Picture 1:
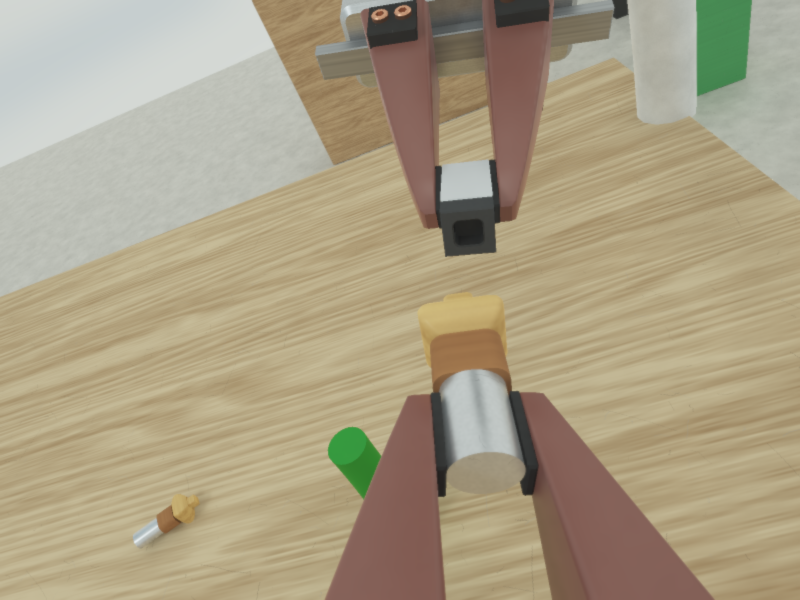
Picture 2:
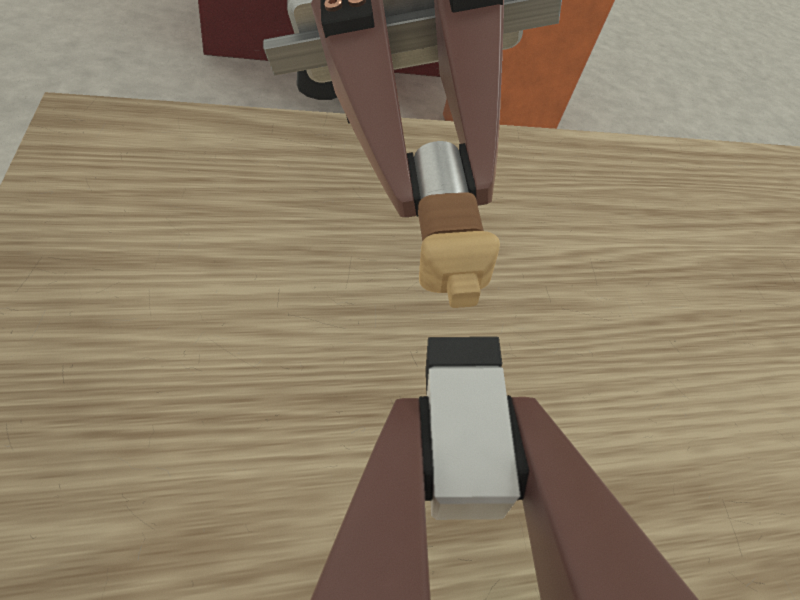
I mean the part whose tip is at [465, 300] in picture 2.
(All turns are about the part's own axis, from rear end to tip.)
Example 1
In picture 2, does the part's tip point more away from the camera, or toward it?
Toward

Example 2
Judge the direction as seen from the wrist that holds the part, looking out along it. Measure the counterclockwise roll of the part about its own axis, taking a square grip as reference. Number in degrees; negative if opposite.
8.2
